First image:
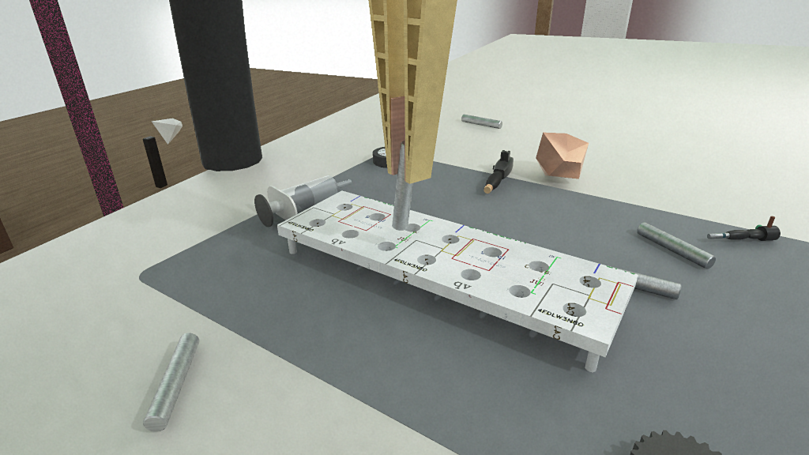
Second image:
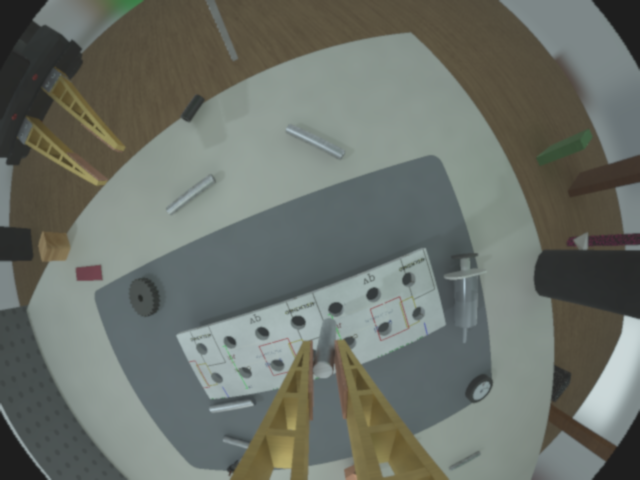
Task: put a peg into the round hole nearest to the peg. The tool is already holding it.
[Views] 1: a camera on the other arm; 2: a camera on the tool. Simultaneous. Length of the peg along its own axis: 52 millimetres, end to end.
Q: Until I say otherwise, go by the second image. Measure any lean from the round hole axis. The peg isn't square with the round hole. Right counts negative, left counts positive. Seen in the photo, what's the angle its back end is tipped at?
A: 7°
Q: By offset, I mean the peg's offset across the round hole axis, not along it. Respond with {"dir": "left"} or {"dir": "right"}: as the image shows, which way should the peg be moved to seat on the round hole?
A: {"dir": "right"}
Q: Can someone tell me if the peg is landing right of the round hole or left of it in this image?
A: It's landing left of it.
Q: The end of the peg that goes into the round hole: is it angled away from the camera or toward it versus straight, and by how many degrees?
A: Toward the camera, 2°
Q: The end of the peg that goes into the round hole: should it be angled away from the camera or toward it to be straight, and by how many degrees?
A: Away from the camera, 2°
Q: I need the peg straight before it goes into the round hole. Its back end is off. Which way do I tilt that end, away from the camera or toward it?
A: Toward the camera.
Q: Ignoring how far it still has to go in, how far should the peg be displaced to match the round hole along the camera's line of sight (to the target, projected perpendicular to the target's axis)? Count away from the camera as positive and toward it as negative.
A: -4.8 mm
